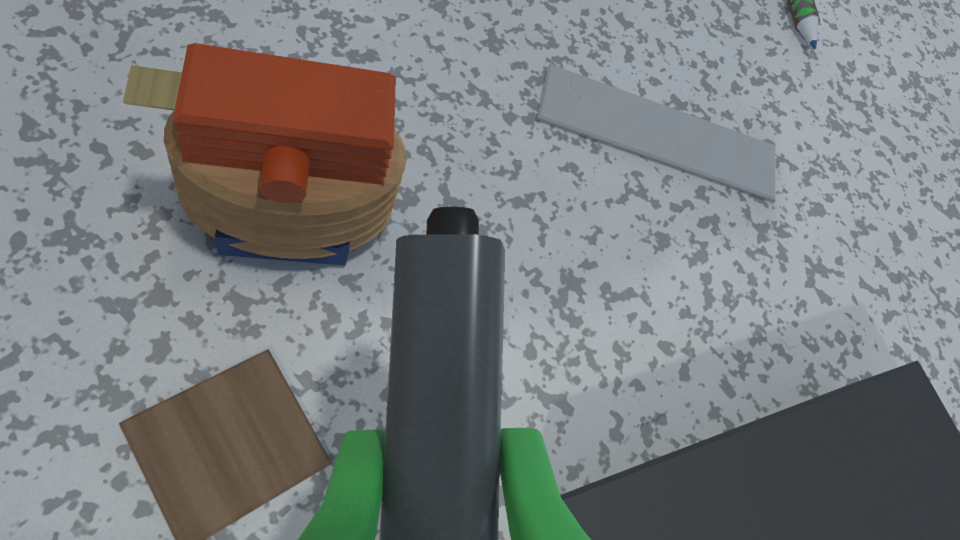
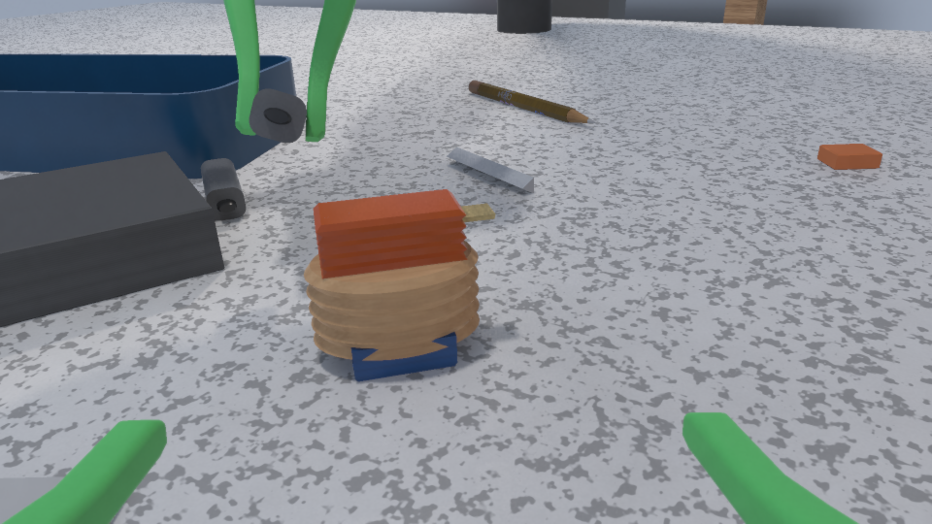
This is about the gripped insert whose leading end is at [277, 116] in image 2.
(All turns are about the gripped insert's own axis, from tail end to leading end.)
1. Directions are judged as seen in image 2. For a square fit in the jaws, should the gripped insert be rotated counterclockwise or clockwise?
counterclockwise
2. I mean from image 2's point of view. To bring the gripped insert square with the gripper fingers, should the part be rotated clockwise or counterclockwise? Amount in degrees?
counterclockwise, 10°
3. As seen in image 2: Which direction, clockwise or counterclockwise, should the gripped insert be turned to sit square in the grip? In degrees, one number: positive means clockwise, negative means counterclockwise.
-10
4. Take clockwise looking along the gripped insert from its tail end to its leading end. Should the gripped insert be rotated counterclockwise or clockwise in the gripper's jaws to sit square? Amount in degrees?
clockwise, 10°
